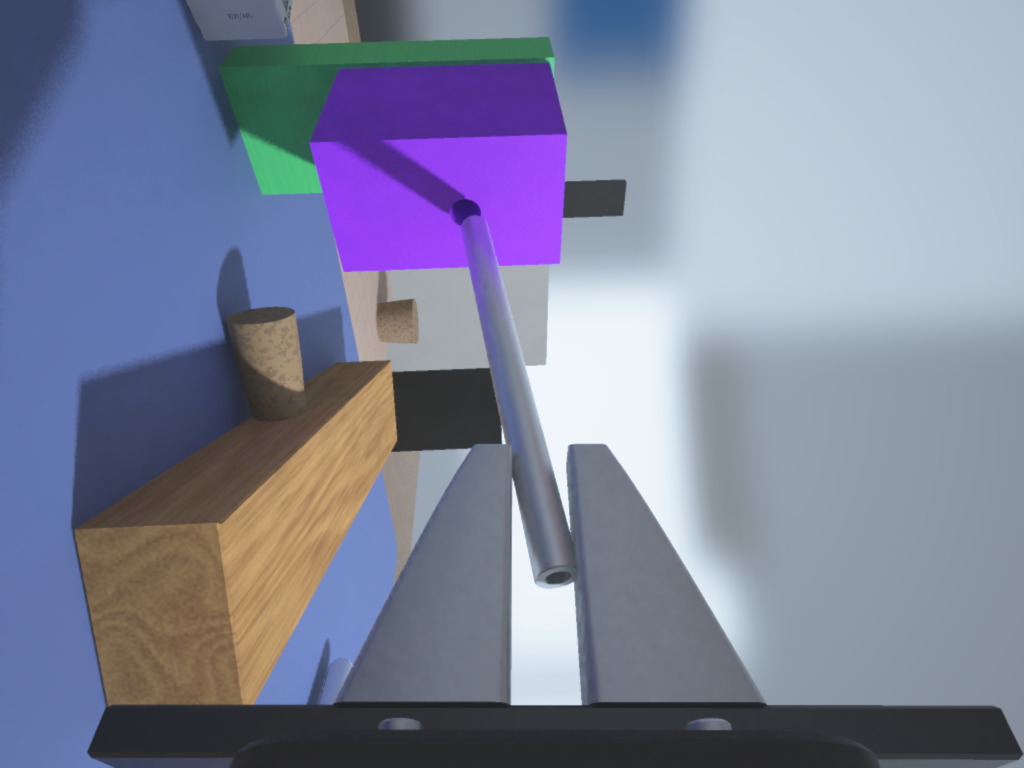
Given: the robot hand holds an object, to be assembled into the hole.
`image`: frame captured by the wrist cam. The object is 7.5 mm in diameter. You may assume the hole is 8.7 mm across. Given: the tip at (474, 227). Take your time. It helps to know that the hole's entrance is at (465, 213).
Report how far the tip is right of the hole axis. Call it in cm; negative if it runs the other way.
+0.25
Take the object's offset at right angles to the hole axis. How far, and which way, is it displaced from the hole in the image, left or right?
2.5 mm right
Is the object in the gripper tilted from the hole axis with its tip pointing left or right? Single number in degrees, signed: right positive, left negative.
-7
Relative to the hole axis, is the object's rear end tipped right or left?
right
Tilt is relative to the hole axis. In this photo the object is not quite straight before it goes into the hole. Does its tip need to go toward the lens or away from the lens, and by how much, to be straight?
Toward the lens, 2°
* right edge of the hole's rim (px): (481, 213)
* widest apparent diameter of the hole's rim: 31 px
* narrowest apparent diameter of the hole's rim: 27 px
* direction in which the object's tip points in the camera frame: [-0.17, -0.71, 0.69]
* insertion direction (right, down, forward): [-0.05, -0.73, 0.68]
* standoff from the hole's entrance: 0.68 cm
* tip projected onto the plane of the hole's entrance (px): (474, 214)
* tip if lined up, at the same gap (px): (465, 226)
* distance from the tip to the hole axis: 0.25 cm
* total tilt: 7°
